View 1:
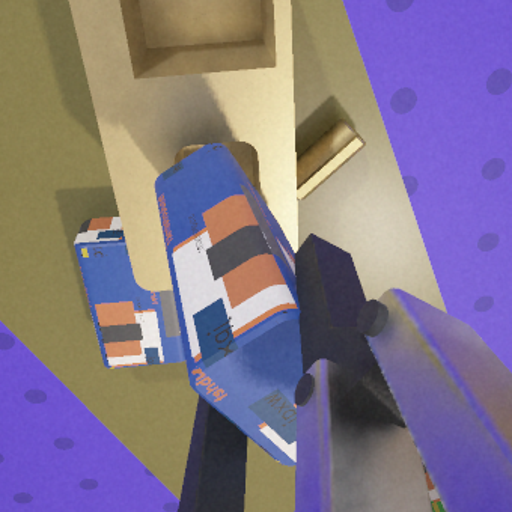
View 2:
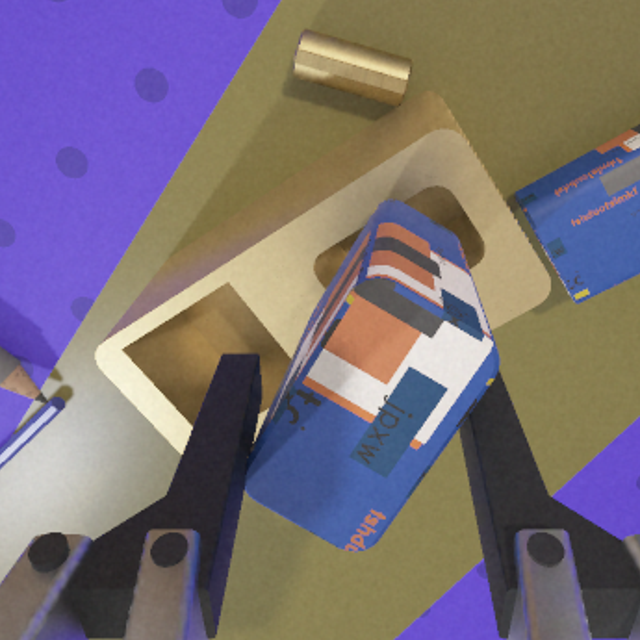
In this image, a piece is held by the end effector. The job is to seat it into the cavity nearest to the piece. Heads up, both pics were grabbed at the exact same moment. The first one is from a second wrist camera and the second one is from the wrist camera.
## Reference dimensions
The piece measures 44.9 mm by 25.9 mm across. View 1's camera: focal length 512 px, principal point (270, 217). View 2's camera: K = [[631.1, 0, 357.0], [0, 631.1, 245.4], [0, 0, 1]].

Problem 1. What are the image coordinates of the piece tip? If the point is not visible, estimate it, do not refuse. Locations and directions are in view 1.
(221, 208)
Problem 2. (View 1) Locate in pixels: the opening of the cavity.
(221, 205)
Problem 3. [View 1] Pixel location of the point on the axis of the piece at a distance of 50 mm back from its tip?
(259, 310)
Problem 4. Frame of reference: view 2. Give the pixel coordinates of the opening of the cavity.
(398, 259)
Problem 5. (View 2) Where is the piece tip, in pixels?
(383, 284)
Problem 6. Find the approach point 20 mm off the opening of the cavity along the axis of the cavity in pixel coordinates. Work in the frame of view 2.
(400, 289)
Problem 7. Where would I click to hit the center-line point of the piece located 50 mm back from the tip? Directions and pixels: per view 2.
(374, 355)
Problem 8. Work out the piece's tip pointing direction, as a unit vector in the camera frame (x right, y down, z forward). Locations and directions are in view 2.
[0.08, -0.23, 0.97]
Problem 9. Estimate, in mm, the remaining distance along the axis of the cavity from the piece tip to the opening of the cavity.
11.0 mm
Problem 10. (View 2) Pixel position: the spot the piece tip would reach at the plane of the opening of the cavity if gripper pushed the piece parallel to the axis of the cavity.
(383, 267)
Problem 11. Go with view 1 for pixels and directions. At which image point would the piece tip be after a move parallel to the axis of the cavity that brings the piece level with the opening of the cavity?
(220, 192)
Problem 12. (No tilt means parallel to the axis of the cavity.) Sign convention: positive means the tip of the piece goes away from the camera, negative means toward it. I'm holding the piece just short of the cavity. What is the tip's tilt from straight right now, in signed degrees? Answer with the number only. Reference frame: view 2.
9
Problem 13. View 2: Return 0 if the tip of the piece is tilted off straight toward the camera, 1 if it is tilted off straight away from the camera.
1
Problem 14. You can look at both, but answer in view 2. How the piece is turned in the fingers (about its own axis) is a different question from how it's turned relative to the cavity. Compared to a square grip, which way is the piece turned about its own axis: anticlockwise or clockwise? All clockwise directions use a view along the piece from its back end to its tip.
Clockwise
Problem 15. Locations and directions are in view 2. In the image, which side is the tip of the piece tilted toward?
Right
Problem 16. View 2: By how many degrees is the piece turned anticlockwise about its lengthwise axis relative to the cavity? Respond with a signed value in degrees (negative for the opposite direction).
26
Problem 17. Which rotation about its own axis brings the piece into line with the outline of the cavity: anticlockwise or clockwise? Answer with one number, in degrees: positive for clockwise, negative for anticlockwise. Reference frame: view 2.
26
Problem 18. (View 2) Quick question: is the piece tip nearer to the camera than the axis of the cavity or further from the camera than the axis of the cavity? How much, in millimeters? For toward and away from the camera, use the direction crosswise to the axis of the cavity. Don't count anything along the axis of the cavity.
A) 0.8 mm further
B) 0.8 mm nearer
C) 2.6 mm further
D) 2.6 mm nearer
C
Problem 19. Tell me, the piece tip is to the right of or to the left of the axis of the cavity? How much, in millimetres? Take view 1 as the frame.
Left, 0.2 mm
